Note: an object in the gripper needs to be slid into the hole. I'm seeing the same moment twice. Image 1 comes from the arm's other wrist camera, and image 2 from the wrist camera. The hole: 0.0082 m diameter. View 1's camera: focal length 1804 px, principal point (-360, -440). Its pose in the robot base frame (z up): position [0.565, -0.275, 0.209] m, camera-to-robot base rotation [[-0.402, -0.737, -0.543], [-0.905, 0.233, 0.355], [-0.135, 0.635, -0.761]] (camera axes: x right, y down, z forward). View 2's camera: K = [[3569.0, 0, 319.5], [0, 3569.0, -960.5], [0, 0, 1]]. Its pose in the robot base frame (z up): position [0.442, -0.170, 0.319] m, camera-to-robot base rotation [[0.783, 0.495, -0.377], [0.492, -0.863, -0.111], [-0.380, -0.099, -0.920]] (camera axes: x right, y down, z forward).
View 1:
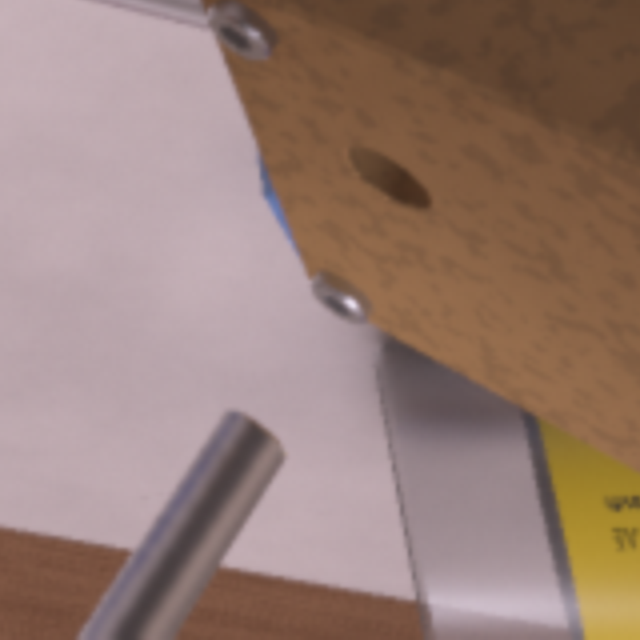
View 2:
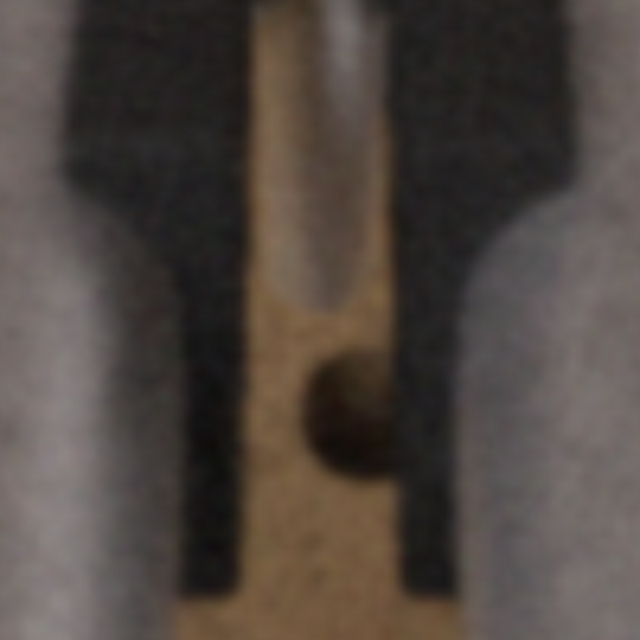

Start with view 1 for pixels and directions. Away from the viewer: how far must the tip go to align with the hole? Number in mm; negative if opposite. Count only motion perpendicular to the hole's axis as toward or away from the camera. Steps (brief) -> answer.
View 1: tip at (257, 431), hole at (387, 178)
View 2: tip at (320, 261), hole at (365, 414)
Let g be the gap along the axis, d the offset away from view 1's camera, and s the offset to the right in view 1
s ≈ 2.1 mm
In view 1 it looks 24.7 mm out along the axis: 0.92 g + 0.39 d = 24.7
In view 2 it looks 7.8 mm out along the axis: 0.28 g + 0.82 d - 0.5 s = 7.8
Solving: g = 26.0 mm, d = 1.9 mm
Answer: -1.9
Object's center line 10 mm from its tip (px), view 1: (195, 528)
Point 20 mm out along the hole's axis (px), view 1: (274, 353)
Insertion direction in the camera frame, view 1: [0.66, -0.64, 0.38]
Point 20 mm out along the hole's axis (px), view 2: (369, 308)
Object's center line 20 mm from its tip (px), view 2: (320, 130)
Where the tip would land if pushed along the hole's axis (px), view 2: (320, 402)
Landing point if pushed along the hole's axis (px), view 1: (404, 199)
